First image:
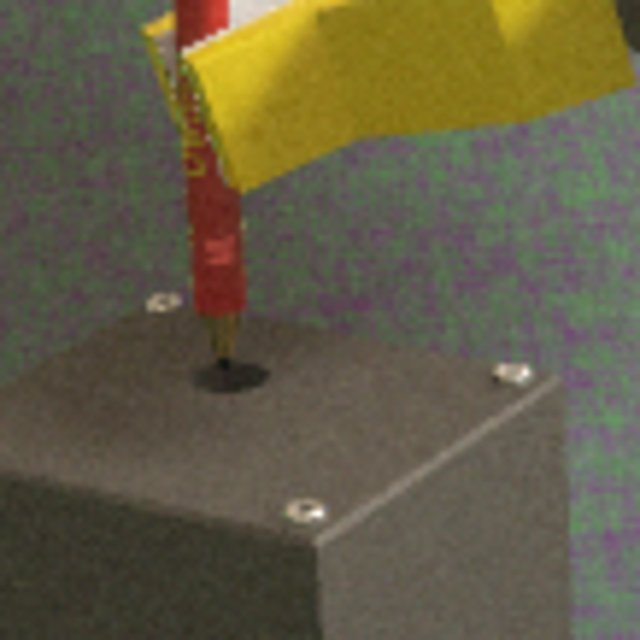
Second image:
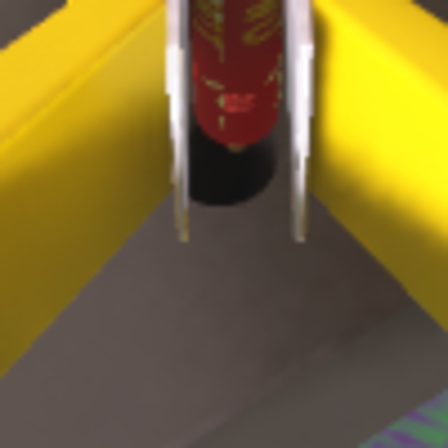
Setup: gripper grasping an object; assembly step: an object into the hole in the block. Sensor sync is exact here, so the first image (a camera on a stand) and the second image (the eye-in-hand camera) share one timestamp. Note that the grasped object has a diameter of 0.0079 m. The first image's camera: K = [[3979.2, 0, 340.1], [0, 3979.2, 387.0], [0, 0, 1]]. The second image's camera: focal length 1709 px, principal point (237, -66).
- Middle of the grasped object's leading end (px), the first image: (225, 372)
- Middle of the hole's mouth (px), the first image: (229, 377)
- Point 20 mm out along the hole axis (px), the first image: (221, 249)
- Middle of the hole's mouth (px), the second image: (220, 151)
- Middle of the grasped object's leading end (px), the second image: (237, 150)
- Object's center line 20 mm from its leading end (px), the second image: (236, 64)
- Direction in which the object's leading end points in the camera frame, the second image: [0.00, 0.49, 0.87]
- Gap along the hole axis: 0 mm
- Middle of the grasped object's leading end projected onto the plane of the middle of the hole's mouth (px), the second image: (237, 150)
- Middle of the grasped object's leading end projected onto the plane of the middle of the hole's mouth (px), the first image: (225, 373)

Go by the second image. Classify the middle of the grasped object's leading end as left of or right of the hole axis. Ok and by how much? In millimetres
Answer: 2 mm right

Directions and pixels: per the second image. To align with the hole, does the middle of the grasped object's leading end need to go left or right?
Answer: Left

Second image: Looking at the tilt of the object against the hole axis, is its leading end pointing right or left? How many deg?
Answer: 0°
